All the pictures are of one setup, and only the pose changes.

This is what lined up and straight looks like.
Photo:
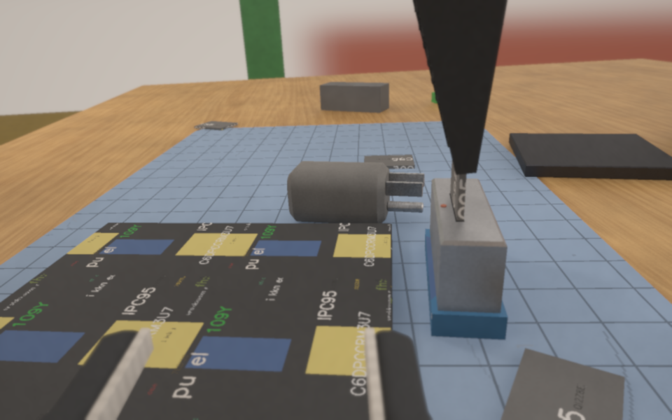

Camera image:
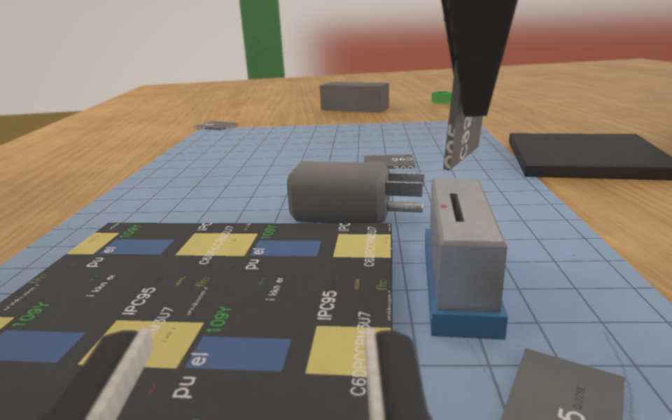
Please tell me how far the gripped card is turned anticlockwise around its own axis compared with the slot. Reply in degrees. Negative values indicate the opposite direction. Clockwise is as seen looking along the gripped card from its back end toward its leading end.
-26

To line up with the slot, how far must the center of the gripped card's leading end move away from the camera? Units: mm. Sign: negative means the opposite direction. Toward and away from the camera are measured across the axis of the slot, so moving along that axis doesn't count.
+4.8

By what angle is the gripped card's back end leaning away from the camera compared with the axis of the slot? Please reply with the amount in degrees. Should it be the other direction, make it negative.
-4

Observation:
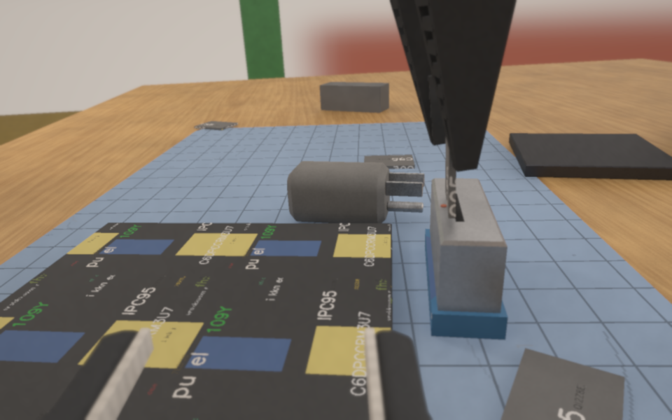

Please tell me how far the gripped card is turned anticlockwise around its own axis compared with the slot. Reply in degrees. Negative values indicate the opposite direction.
-2

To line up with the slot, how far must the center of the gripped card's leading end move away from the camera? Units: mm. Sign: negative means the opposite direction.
+1.4

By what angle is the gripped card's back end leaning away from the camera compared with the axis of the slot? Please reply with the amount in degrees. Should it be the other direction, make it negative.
0

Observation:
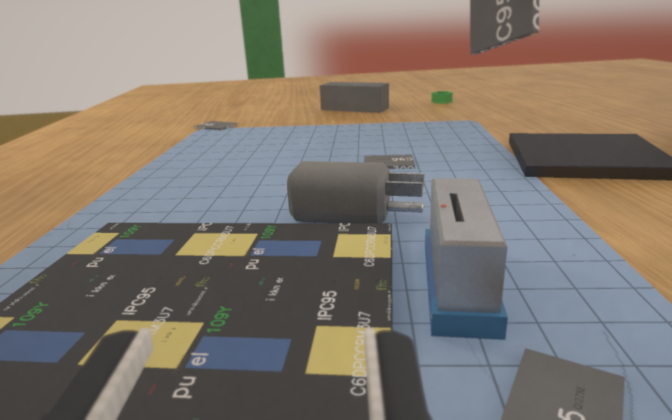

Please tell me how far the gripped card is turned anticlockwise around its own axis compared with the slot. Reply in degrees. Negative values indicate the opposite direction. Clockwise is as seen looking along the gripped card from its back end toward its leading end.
+30

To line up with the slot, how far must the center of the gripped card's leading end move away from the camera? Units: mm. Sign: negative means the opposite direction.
+6.1

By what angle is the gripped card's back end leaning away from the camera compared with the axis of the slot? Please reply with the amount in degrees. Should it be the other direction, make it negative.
+16

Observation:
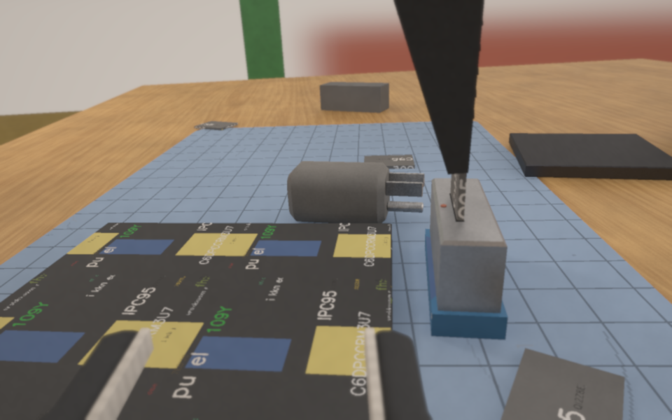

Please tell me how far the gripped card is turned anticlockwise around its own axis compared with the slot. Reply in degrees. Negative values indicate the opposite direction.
0

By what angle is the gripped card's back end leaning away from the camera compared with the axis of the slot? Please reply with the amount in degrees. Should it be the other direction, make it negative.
0

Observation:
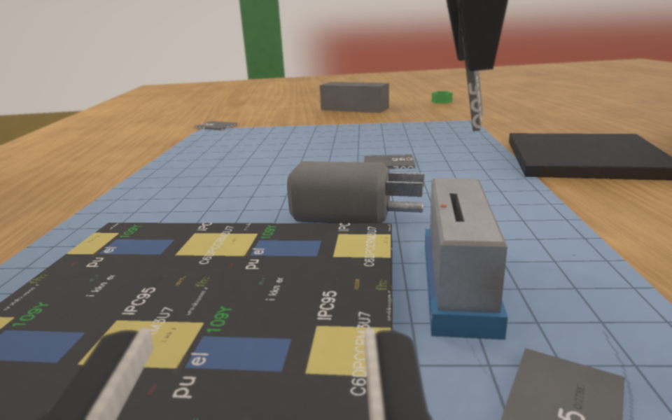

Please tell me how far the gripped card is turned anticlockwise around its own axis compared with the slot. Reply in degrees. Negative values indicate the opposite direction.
-10

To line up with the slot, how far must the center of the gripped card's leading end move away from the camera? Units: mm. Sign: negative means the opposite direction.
+1.3

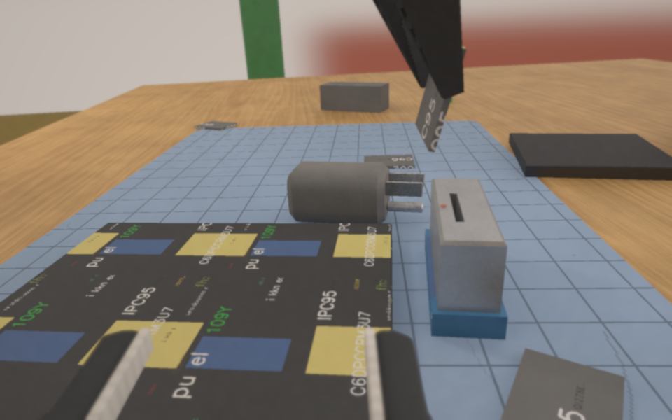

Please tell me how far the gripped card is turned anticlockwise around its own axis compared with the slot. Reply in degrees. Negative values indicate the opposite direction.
+10

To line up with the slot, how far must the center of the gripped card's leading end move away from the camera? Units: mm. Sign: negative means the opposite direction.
-10.2

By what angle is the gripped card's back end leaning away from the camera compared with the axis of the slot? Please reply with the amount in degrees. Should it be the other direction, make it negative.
-5

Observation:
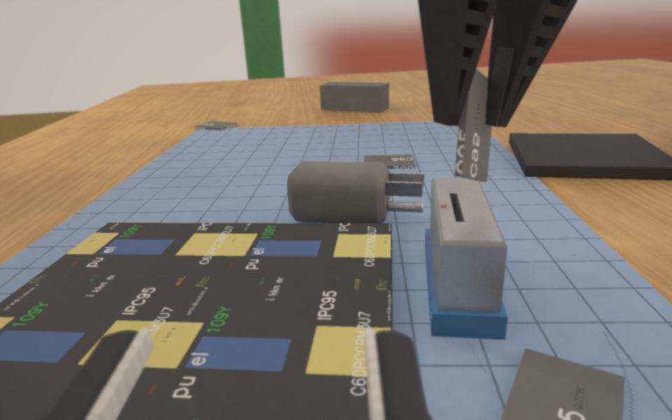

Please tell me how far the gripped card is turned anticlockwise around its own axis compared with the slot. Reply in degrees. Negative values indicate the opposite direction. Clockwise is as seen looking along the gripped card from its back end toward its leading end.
-27

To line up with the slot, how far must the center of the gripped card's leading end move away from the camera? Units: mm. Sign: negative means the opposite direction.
+4.3

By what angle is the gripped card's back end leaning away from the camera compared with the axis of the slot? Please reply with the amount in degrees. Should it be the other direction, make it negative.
+22
